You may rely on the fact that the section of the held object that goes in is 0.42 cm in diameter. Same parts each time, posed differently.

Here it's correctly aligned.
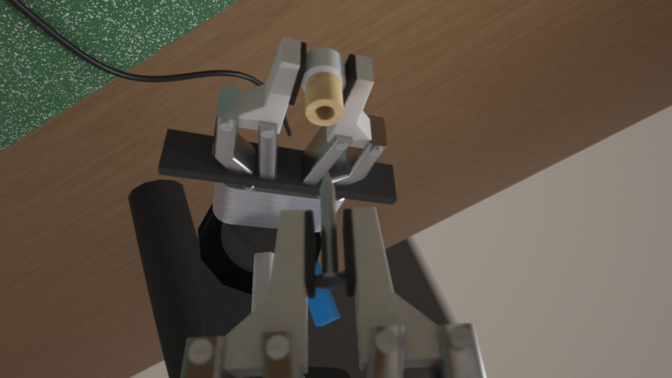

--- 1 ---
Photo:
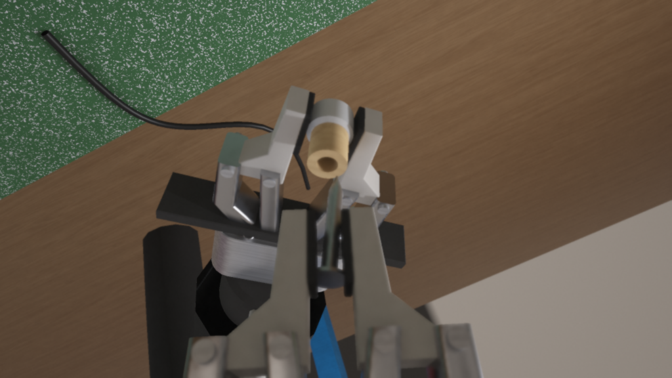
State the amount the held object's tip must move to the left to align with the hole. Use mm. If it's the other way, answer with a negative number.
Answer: 3.2
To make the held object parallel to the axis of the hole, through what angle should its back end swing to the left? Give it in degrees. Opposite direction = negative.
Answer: -1
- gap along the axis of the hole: 4.6 mm

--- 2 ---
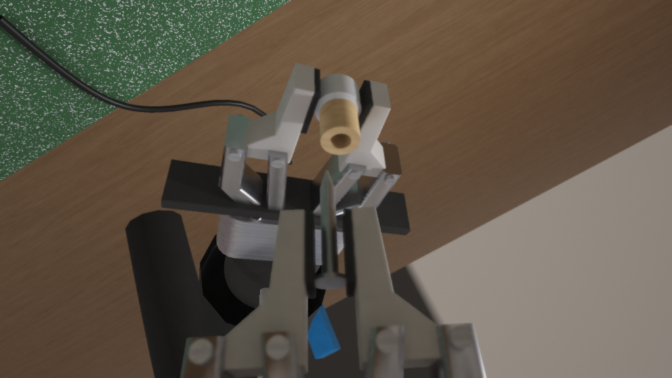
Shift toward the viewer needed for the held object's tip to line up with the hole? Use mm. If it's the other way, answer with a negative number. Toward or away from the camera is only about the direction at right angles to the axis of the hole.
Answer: 0.9
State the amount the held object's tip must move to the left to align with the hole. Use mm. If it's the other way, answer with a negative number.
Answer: -4.7
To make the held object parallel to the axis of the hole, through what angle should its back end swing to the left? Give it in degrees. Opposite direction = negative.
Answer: -1
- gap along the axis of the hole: 10.4 mm

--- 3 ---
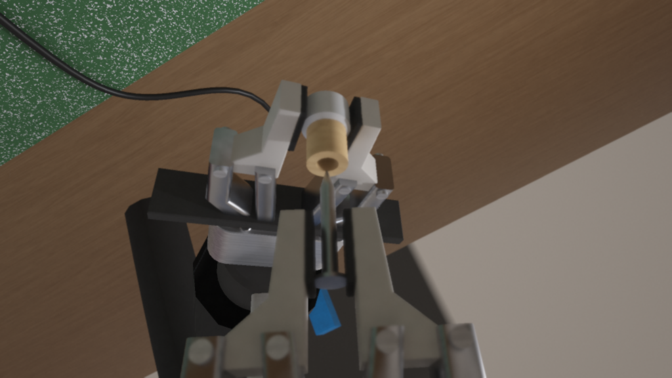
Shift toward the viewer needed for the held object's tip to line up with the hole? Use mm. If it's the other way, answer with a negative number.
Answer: 0.6
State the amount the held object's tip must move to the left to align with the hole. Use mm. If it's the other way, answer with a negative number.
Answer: -0.3
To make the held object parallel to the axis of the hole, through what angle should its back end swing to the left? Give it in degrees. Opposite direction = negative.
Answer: 0
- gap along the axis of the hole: 1.9 mm

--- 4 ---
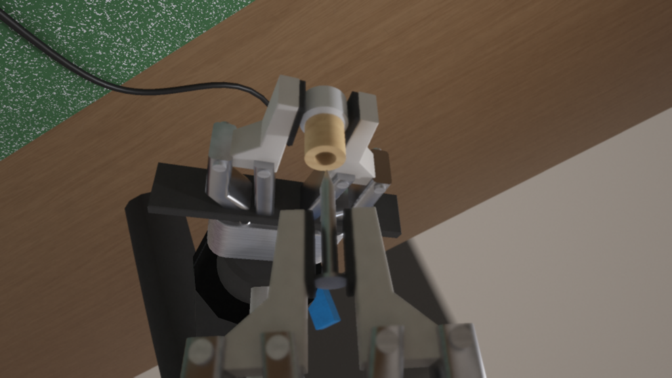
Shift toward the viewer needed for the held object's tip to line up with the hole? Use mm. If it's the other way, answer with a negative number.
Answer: 0.1
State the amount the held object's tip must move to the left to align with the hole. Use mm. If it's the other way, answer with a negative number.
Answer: 0.3
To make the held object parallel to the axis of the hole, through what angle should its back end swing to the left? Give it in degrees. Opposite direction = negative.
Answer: 0
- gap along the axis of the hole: 4.2 mm

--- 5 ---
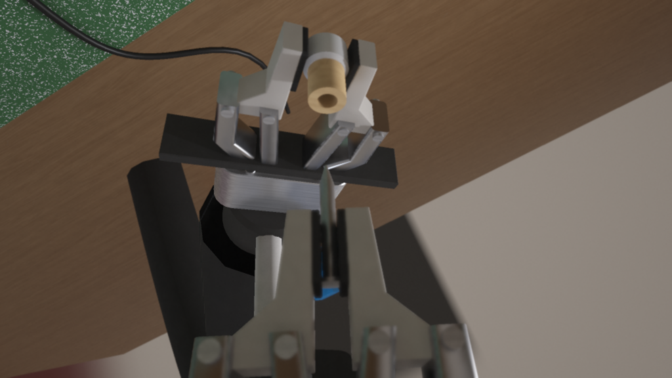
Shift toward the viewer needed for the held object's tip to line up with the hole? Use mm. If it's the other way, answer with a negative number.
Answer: -0.6
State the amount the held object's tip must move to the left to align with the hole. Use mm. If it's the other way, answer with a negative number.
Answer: -1.2
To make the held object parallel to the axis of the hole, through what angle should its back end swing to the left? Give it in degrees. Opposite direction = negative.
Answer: 0
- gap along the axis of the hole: 24.6 mm

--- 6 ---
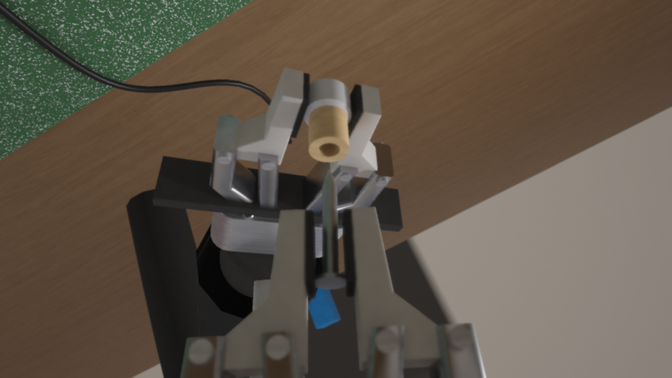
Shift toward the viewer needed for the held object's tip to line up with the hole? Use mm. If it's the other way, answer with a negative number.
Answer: -0.3
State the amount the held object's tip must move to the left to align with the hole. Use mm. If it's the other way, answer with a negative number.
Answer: -0.2
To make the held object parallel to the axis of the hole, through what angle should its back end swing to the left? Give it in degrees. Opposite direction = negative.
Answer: -1
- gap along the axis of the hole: 7.6 mm
